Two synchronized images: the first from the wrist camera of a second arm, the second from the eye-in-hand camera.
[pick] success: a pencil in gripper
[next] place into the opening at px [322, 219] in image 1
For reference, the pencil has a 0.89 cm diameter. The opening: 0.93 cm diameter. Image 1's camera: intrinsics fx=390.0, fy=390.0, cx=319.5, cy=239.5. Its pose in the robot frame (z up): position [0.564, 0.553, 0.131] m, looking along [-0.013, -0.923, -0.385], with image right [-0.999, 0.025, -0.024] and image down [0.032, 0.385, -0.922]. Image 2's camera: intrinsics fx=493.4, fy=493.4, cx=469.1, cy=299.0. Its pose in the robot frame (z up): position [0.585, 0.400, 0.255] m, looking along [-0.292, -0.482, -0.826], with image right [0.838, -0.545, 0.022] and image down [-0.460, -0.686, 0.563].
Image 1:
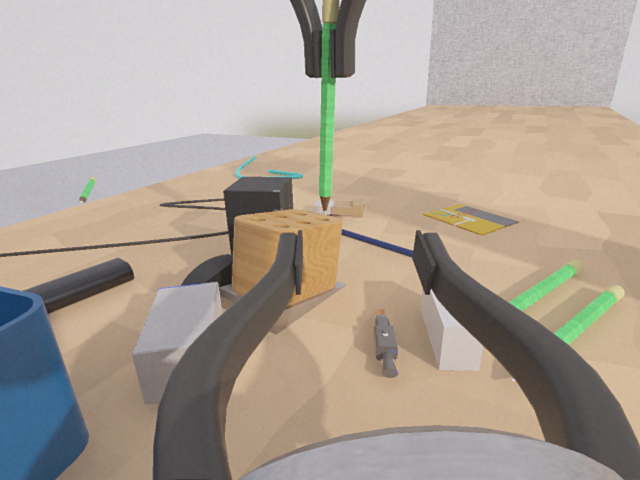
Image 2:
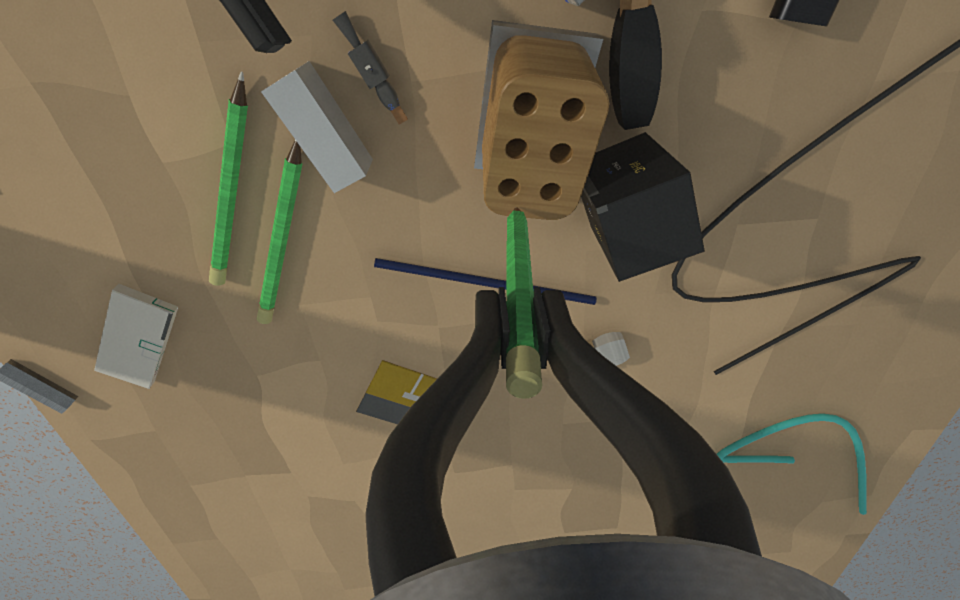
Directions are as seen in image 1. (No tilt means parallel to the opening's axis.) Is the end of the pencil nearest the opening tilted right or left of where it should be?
right

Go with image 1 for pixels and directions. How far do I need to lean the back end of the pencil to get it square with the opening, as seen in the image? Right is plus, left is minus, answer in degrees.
3.5°

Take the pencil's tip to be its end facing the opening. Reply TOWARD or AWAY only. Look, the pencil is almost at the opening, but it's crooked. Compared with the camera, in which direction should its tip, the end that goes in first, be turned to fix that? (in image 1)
TOWARD

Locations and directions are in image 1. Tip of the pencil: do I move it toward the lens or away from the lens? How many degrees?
Toward the lens, 14.0°

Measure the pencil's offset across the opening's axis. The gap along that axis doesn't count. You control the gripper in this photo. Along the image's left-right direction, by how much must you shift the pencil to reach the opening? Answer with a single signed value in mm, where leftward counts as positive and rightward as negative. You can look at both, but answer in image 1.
+1.4 mm

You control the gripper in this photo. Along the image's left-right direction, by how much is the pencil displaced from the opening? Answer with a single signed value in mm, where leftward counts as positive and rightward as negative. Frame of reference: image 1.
-1.4 mm

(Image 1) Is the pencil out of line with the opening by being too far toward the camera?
No

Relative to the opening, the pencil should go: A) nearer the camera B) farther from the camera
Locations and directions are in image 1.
A
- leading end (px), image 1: (324, 215)
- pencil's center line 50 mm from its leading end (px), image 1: (326, 139)
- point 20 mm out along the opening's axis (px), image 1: (325, 187)
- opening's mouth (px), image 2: (509, 188)
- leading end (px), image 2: (516, 207)
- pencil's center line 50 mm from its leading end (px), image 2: (518, 255)
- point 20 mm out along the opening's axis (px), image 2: (511, 214)
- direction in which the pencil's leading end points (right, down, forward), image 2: [0.07, -0.52, 0.85]
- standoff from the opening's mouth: 0.8 mm
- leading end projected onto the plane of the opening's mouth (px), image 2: (516, 206)
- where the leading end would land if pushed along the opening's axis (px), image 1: (324, 216)

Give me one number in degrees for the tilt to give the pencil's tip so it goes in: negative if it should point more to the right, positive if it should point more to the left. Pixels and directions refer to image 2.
+1.6°
